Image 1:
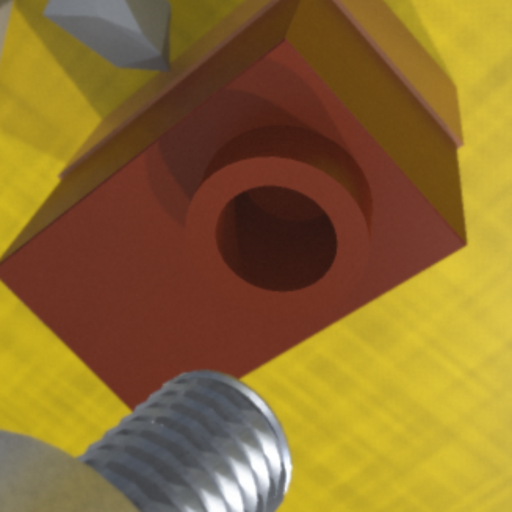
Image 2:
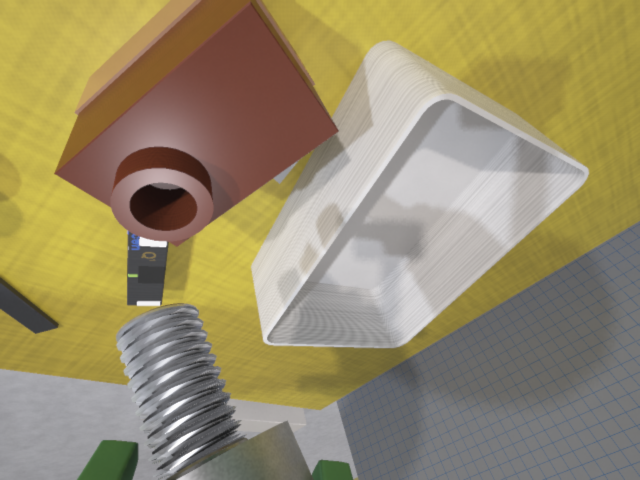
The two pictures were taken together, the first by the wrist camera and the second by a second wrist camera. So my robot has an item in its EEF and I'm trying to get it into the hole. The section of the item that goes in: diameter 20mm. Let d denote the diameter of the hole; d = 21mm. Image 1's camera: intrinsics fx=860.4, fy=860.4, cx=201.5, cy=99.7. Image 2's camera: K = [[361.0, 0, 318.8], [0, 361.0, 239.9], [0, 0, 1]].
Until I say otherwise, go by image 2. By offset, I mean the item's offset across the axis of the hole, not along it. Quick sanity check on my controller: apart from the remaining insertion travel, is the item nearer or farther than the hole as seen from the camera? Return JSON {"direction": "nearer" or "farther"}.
{"direction": "nearer"}
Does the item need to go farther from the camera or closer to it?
Farther from the camera, by 1.0 mm.
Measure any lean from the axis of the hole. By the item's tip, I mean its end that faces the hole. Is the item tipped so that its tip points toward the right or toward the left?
Its tip points toward the left.
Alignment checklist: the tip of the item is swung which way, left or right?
left
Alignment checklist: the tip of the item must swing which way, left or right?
right
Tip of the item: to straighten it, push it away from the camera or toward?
Away
